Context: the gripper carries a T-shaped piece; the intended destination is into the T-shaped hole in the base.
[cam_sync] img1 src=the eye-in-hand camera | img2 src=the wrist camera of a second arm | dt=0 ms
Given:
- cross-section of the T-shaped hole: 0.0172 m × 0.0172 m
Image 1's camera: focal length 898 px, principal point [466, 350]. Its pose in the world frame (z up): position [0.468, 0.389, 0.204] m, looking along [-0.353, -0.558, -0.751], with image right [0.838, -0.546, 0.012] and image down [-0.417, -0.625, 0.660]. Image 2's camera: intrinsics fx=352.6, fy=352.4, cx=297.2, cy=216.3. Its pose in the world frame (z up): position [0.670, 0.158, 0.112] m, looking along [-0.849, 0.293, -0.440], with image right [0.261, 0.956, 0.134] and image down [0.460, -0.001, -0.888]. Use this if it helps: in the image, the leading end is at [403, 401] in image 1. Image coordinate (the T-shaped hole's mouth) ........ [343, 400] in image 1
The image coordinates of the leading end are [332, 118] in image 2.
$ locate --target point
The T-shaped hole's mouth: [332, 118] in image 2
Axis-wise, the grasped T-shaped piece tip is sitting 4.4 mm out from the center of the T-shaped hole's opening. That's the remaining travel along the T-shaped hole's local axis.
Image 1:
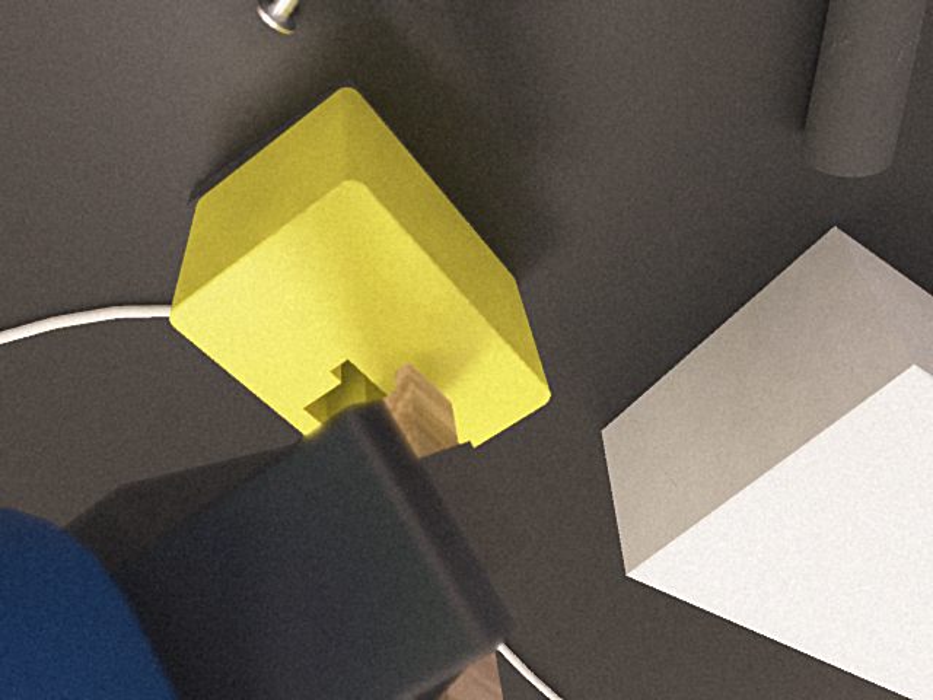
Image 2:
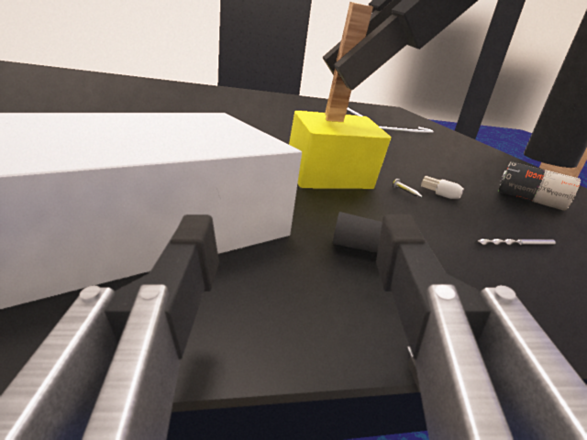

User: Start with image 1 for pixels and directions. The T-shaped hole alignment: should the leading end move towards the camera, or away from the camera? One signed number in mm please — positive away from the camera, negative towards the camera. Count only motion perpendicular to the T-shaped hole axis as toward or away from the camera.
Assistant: 2

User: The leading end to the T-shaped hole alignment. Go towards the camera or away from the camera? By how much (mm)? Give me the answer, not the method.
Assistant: away, 2 mm

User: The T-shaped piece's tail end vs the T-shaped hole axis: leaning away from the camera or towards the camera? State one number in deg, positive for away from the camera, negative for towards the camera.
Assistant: 0

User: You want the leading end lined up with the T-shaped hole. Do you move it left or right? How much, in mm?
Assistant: left, 14 mm

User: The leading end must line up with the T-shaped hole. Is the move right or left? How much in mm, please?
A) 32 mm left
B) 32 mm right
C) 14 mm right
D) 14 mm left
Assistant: D
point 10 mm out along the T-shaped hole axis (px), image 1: [344, 429]
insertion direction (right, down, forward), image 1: [-0.12, -0.59, 0.79]
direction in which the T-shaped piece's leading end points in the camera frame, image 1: [-0.12, -0.59, 0.79]
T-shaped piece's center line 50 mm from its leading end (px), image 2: [346, 56]
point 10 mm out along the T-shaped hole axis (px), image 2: [335, 107]
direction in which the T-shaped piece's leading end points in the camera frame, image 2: [-0.17, 0.82, 0.55]
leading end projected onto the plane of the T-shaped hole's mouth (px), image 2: [330, 123]
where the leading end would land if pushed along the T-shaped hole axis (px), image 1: [402, 389]
